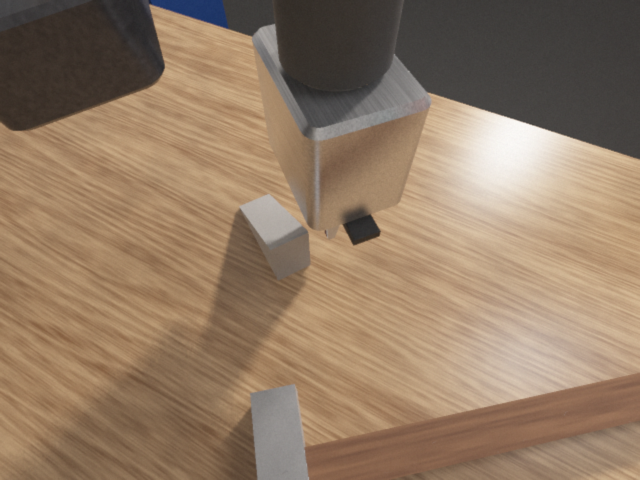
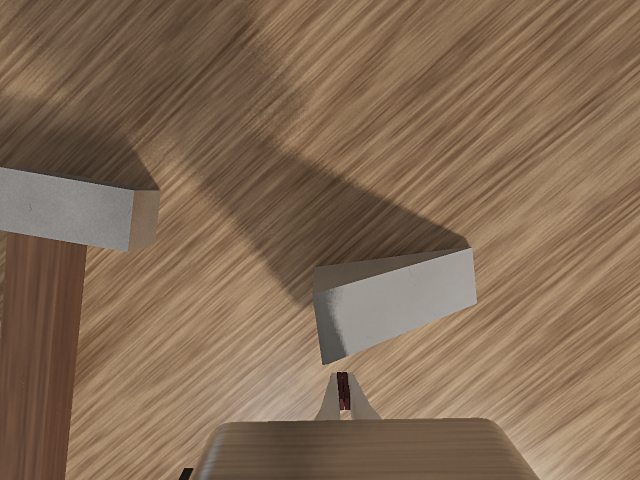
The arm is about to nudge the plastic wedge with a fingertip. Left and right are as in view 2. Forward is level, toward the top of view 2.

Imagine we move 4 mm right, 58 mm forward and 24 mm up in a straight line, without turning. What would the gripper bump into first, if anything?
The plastic wedge
